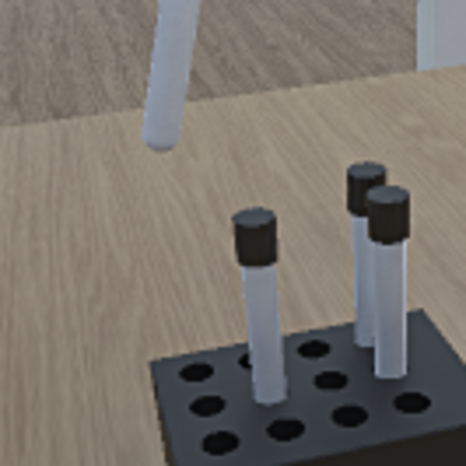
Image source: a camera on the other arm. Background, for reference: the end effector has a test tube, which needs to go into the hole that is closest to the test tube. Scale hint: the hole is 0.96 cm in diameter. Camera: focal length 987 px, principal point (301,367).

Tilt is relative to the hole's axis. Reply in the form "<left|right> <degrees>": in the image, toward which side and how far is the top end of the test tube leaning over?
right 17
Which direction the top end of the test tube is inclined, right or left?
It is inclined to the right.
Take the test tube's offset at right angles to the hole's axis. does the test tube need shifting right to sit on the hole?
yes
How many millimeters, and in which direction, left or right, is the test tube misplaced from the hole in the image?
3.3 mm, left
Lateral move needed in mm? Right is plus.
3.3 mm
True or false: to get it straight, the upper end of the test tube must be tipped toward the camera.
True
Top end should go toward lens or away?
toward
